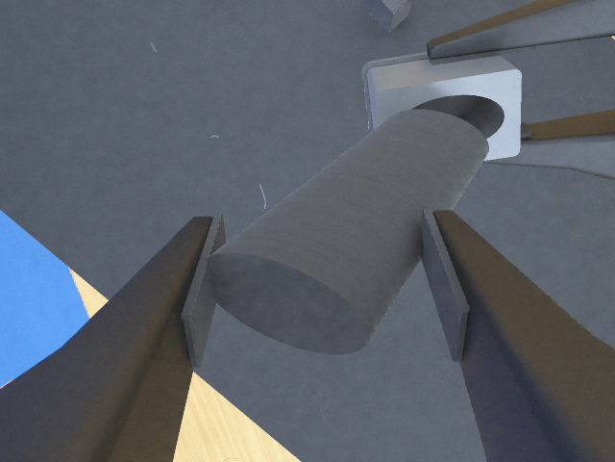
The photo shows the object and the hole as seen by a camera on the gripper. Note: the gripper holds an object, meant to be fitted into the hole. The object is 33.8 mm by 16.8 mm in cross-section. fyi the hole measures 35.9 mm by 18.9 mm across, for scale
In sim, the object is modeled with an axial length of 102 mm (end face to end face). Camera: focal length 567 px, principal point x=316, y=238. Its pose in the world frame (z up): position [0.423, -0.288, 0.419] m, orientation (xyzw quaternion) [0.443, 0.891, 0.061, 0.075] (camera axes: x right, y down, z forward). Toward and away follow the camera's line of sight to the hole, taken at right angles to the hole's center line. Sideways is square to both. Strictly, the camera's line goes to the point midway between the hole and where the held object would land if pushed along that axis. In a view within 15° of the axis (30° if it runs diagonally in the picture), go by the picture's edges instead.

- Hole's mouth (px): x=449, y=124
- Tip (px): x=435, y=137
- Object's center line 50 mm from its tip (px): x=381, y=195
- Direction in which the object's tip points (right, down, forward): [0.44, -0.42, 0.79]
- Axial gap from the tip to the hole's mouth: 7.6 mm
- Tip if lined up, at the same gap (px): x=454, y=132
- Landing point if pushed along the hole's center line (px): x=431, y=129
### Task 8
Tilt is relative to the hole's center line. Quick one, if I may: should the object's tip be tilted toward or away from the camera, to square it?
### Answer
Toward
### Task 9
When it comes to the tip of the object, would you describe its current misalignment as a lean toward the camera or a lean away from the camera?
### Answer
Away
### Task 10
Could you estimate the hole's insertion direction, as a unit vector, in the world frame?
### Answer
[-0.22, -0.26, -0.94]
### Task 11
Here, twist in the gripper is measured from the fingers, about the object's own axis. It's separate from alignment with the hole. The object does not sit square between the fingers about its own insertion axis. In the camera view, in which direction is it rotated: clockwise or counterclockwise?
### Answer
Clockwise
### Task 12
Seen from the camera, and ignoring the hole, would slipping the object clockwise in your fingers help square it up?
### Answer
No
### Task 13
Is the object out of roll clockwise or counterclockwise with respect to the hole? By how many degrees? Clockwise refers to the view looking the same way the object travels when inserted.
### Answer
Clockwise, 15°
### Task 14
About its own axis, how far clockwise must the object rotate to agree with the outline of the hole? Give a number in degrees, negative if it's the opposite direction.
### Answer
-15
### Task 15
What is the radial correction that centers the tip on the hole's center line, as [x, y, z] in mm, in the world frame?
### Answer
[-4.7, 3.4, 0.1]
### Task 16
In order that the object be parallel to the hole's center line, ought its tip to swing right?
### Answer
No
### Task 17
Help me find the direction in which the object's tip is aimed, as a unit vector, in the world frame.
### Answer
[-0.44, 0.13, -0.89]
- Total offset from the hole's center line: 5.8 mm
